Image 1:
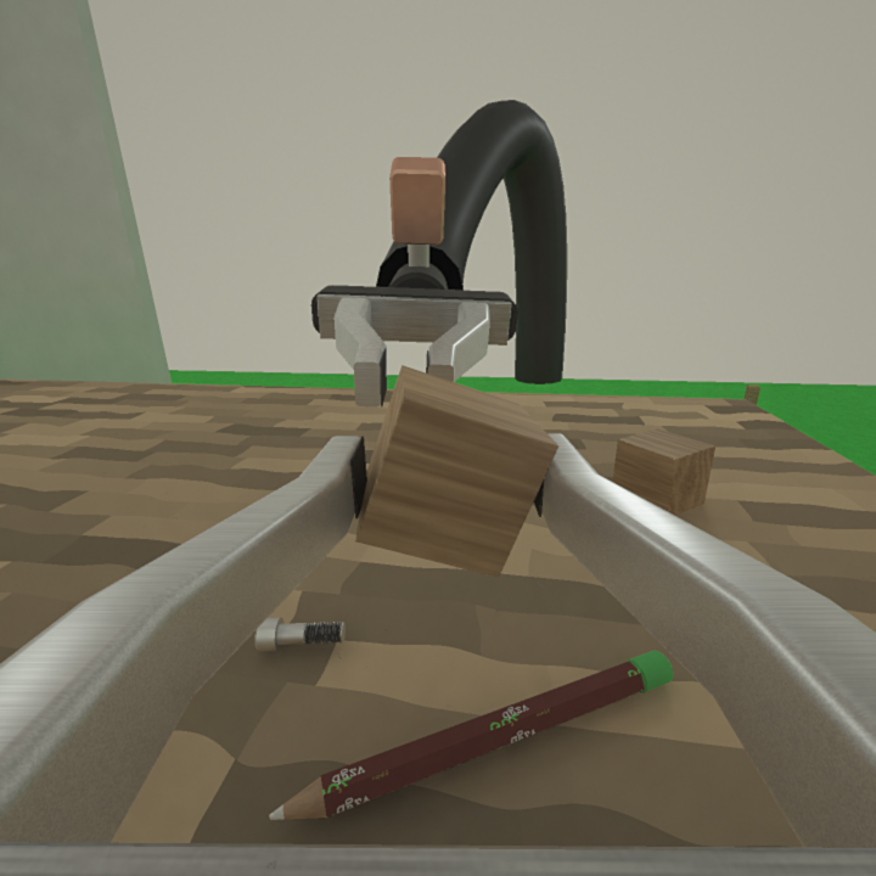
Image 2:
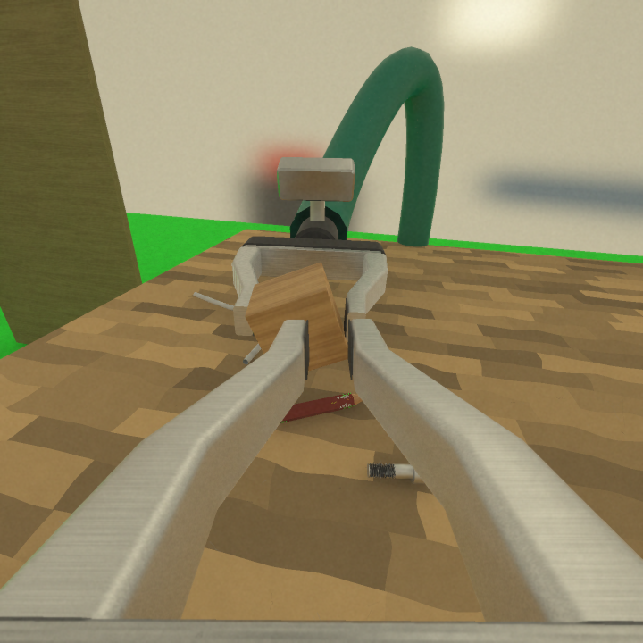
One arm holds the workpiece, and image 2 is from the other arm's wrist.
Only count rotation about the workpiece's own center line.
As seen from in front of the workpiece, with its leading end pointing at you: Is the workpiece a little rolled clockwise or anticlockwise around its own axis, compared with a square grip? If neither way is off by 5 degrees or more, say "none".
anticlockwise

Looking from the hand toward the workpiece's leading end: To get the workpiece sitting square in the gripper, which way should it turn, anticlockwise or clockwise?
anticlockwise
